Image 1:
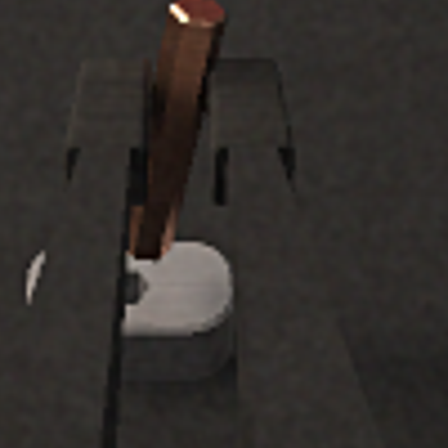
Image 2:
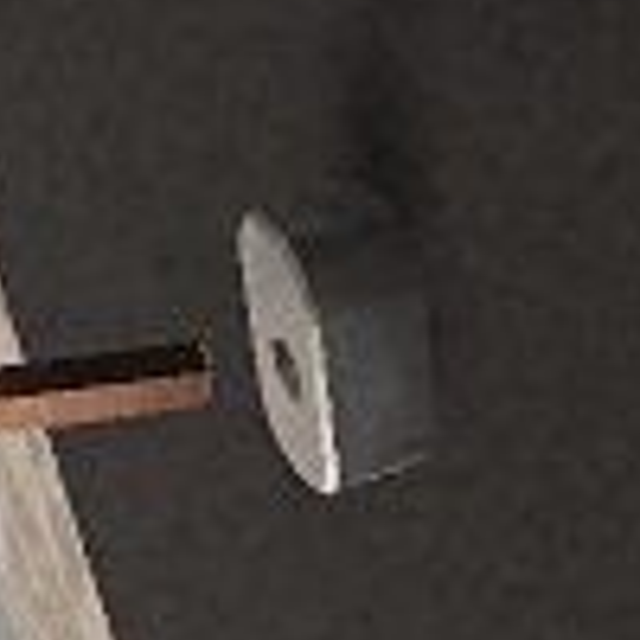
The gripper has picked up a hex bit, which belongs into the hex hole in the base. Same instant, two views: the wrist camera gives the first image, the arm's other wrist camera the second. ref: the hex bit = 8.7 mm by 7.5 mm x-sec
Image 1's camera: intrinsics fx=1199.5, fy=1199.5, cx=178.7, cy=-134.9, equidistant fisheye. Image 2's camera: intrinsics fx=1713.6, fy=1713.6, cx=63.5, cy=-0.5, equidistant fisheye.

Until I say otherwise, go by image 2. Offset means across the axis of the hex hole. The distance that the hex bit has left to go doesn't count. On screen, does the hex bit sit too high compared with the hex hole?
Yes
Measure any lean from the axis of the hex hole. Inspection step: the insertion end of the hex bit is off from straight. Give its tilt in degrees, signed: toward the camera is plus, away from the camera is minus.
-4°
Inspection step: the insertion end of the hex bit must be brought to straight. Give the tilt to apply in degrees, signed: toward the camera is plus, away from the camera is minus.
4°
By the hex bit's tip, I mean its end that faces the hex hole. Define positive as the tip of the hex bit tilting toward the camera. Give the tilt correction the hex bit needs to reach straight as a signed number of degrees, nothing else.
4
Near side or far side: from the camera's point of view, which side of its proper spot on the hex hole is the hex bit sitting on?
Near side
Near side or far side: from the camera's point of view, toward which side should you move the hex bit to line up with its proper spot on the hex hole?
Far side
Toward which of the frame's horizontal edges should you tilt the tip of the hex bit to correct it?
Toward the top edge
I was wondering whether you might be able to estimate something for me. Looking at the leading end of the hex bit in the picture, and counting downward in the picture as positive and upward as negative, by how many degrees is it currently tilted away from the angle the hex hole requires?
+10°
